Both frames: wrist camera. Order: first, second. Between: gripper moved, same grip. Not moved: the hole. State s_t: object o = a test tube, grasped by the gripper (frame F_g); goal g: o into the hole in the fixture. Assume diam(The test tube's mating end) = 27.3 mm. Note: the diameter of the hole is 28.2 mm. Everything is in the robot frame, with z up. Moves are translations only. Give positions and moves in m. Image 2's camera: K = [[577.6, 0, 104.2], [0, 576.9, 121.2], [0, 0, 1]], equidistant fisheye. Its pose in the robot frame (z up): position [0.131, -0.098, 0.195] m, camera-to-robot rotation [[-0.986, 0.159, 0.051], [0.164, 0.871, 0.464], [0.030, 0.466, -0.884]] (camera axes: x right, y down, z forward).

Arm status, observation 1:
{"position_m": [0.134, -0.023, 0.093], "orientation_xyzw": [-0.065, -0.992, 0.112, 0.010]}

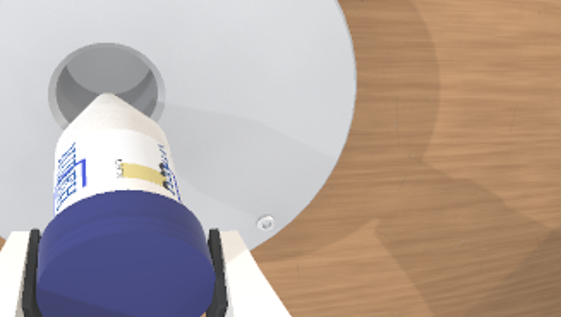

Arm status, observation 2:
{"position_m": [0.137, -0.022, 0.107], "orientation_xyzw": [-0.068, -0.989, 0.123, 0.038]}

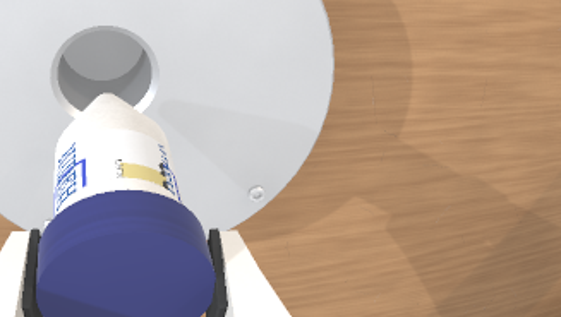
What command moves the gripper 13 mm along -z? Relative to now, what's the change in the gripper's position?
[0.000, 0.000, -0.013]
